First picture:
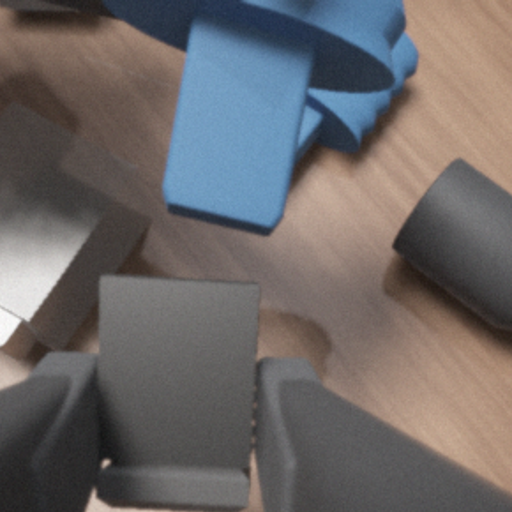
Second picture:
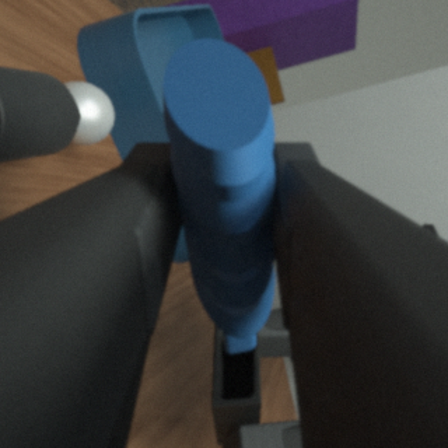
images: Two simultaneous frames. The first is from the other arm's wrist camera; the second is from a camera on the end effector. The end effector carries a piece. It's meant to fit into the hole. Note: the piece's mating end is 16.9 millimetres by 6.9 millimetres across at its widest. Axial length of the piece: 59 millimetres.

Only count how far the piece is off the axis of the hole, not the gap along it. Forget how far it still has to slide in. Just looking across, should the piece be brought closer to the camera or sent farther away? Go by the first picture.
farther away
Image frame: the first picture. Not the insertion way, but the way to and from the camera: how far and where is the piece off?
1 mm too close to the camera
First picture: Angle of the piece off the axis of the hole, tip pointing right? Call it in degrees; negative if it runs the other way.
-8
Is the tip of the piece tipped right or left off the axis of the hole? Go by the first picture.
Left
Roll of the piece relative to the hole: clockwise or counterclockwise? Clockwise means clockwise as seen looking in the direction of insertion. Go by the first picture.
Counterclockwise
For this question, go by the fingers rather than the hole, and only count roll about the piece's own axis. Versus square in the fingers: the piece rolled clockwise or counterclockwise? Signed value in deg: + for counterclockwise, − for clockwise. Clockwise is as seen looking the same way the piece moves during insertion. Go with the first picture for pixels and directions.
8
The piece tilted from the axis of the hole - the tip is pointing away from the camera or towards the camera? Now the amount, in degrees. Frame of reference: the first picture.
Towards, 1°
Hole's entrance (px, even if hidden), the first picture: [186, 283]
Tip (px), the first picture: [220, 220]
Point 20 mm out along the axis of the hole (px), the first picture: [191, 137]
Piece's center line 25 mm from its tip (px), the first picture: [254, 39]
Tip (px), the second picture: [236, 323]
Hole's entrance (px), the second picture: [236, 358]
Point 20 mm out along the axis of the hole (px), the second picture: [234, 317]
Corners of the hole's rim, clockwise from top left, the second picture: [219, 323], [253, 321], [256, 398], [216, 400]
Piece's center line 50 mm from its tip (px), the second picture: [219, 136]
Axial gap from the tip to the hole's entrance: 0.009 m
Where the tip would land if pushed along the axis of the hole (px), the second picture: [237, 340]
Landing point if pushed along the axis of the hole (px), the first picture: [217, 284]
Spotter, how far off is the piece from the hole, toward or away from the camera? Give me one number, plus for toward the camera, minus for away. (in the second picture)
-5 mm
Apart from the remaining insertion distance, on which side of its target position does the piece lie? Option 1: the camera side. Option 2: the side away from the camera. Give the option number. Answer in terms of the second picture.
2
